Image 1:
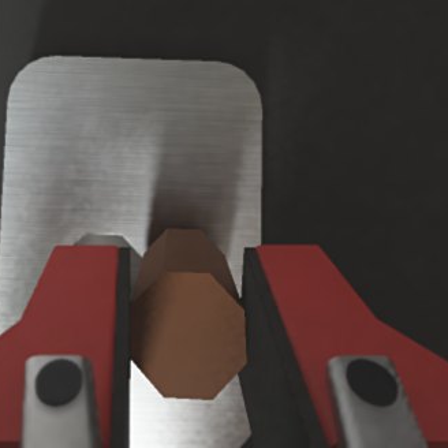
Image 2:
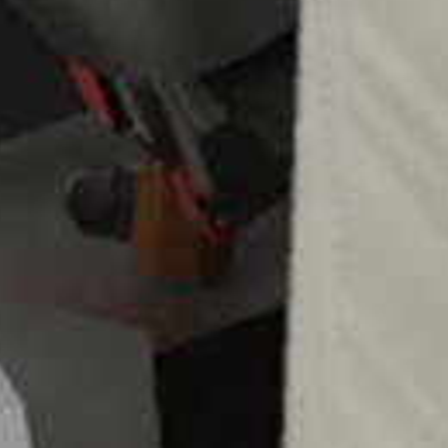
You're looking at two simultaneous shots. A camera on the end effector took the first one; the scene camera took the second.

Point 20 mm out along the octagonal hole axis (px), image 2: [125, 112]
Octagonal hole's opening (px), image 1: [103, 279]
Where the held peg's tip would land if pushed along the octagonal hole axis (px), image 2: [183, 259]
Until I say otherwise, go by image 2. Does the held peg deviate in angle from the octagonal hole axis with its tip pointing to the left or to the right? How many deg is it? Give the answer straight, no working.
Left, 0.8°
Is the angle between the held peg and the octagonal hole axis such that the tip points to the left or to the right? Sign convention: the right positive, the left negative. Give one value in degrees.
-0.8
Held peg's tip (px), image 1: [184, 271]
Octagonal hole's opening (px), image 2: [119, 201]
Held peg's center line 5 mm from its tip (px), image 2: [187, 225]
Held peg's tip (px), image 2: [184, 249]
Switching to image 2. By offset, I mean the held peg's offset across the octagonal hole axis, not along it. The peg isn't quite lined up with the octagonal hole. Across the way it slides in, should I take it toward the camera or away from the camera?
away
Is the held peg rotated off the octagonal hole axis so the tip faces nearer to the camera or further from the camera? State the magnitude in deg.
Nearer, 7.9°
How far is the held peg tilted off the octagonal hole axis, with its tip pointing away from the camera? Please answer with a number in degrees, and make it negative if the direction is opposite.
-7.9
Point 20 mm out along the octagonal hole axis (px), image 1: [96, 330]
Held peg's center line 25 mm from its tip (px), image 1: [186, 323]
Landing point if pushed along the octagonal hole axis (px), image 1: [183, 267]
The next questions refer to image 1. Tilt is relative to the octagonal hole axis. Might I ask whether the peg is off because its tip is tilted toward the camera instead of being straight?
No
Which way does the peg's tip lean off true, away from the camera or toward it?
Away
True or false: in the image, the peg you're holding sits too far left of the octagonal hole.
False
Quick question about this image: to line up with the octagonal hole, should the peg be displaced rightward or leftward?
It should be displaced leftward.
